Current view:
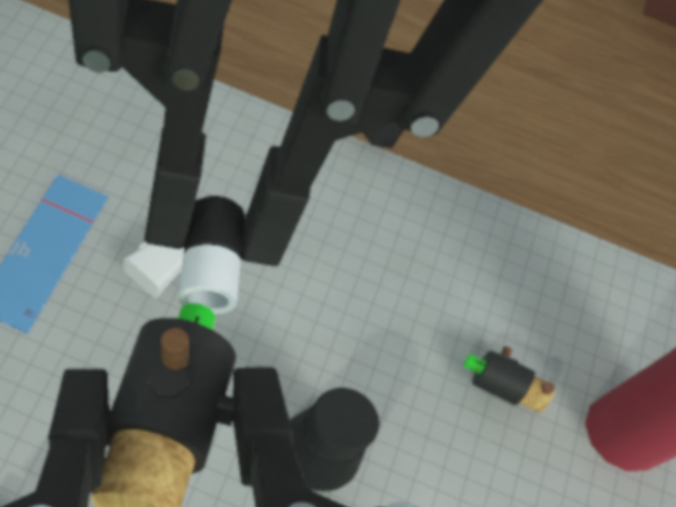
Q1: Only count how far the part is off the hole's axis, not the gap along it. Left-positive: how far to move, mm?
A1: -2 mm

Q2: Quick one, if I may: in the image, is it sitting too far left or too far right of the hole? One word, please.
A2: left

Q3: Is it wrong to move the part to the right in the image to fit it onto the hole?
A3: No

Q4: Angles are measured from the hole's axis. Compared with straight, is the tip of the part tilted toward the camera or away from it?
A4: The tip is tilted 7° away from the camera.

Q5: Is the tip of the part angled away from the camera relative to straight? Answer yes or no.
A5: yes

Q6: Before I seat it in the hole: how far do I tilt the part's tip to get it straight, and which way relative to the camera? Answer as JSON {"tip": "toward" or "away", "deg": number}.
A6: {"tip": "toward", "deg": 7}

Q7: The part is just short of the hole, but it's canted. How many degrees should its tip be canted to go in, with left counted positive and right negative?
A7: +10°

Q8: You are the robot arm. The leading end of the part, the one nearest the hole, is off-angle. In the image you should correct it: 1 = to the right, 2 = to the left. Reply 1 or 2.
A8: 2

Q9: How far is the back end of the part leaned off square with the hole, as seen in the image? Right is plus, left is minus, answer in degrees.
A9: -10°
